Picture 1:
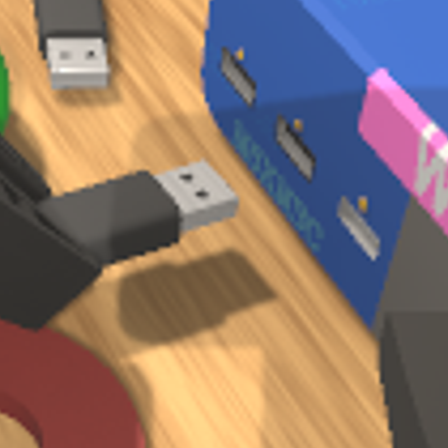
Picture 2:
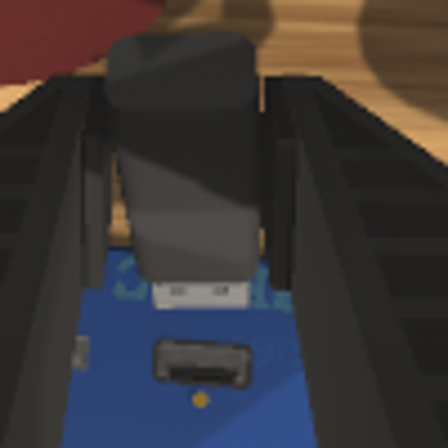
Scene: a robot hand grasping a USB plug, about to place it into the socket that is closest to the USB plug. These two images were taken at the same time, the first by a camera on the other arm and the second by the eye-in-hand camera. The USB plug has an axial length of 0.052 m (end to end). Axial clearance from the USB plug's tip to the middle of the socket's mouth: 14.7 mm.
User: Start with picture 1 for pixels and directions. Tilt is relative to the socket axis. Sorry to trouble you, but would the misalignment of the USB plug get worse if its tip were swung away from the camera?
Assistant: Yes
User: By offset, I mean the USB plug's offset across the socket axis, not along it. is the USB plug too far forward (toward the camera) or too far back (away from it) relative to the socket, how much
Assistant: too far back, 2.6 mm
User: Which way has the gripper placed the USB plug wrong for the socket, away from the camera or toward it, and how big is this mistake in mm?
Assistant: Away from the camera, 2.6 mm.
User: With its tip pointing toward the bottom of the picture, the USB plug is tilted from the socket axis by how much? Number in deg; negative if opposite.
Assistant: -3
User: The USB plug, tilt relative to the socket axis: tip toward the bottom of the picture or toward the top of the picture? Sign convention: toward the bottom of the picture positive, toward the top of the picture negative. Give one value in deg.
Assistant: -3
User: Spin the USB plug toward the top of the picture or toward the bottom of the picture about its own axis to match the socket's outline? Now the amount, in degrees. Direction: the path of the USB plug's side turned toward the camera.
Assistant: Down, 4°
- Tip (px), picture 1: x=221, y=187
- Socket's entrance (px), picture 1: x=294, y=147
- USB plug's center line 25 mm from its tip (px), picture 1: x=96, y=226
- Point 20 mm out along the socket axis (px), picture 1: x=195, y=172
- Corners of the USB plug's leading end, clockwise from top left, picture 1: x=205, y=159, x=239, y=196, x=237, y=216, x=203, y=178
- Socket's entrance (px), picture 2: x=202, y=363
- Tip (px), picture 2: x=201, y=292
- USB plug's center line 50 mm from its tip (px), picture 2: x=181, y=81
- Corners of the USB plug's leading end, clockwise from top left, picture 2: x=155, y=276, x=246, y=275, x=247, y=308, x=155, y=308
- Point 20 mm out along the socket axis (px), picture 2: x=206, y=309
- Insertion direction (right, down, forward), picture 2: [0.02, 0.54, 0.84]
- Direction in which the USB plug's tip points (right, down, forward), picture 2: [0.08, 0.55, 0.83]
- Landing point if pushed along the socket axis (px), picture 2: x=198, y=332
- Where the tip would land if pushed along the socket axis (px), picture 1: x=292, y=169
